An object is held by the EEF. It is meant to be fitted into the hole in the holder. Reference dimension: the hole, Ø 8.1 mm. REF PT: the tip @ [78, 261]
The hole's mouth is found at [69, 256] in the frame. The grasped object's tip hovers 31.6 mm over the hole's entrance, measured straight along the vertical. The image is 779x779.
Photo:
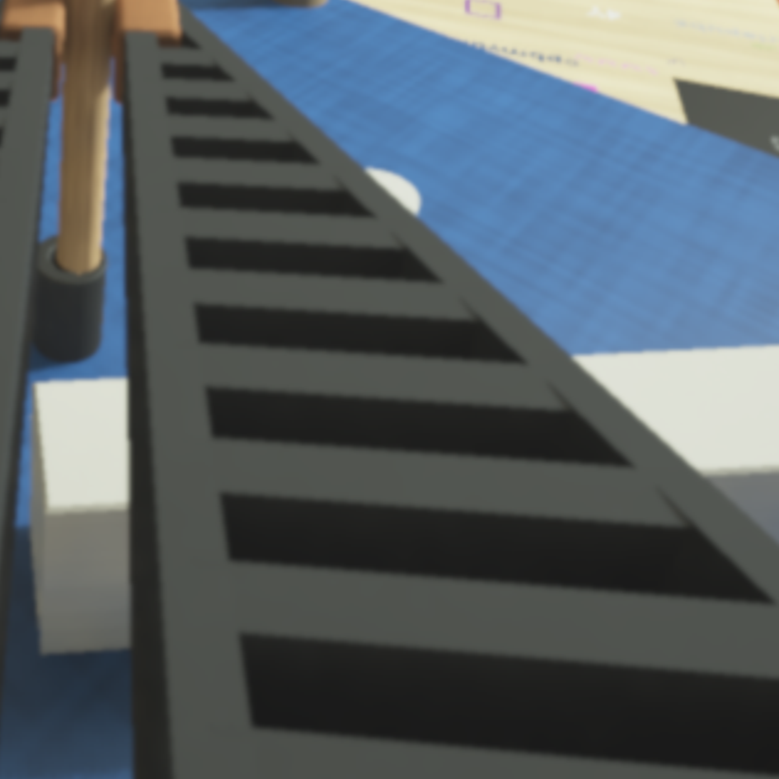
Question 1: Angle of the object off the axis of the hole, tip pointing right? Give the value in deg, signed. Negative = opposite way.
0
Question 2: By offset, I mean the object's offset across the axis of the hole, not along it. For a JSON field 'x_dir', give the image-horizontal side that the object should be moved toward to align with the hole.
left
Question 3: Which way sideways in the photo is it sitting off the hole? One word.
right
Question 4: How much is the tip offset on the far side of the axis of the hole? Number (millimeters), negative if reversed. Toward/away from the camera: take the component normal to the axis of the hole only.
-36
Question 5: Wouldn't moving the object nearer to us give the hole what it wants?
No
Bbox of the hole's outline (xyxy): [49, 242, 90, 270]
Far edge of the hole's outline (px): [70, 242]
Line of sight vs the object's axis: 48°
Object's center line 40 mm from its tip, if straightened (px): [89, 22]
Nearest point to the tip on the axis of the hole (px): [75, 124]
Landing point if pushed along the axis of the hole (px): [71, 406]
